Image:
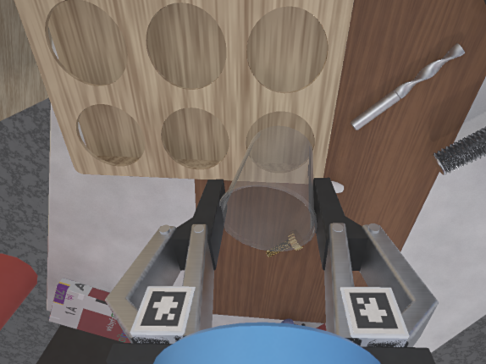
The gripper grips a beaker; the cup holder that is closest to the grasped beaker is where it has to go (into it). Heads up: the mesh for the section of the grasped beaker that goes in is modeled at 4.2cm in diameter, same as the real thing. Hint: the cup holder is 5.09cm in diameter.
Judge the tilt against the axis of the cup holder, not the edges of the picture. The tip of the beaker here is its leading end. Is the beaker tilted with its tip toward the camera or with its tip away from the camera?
It's tilted 9° with its tip toward the camera.
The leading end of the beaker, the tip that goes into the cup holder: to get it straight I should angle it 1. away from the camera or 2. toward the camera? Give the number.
1
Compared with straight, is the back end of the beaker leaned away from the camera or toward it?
Away from the camera
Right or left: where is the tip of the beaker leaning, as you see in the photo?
right
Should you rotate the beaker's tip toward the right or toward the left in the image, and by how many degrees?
Toward the left, 10°
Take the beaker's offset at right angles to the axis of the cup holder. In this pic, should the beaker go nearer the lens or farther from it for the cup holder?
Farther
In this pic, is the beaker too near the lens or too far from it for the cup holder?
Too near
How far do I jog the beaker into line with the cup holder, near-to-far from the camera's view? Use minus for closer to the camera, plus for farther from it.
+5.8 mm
